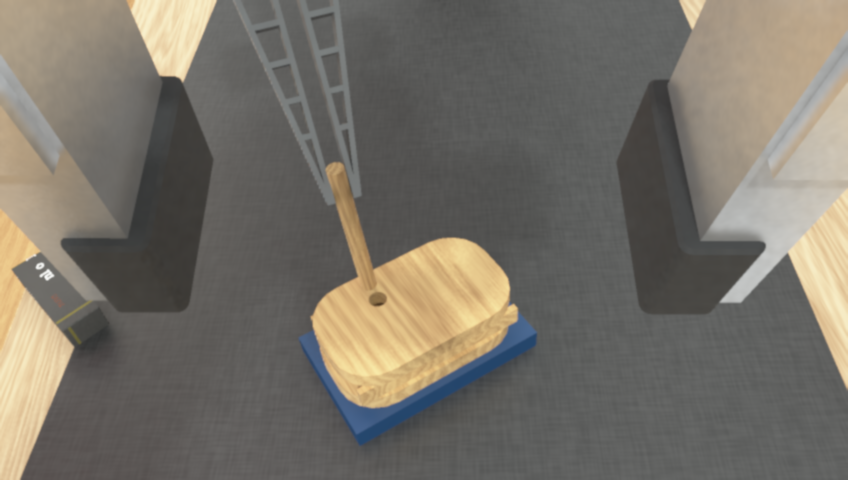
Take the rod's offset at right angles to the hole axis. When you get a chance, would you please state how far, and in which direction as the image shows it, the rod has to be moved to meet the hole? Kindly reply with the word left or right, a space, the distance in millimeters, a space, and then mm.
right 2.6 mm
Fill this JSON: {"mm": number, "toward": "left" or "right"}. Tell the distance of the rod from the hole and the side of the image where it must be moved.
{"mm": 2.6, "toward": "right"}
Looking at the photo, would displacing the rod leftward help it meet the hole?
No
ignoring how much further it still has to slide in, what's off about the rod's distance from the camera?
it's too far
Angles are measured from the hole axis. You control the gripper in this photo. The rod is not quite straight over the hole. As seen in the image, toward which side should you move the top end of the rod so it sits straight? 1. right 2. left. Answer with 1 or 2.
1
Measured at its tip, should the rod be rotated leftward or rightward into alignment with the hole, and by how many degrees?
Leftward, 3°
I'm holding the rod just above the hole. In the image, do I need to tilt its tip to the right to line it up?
No
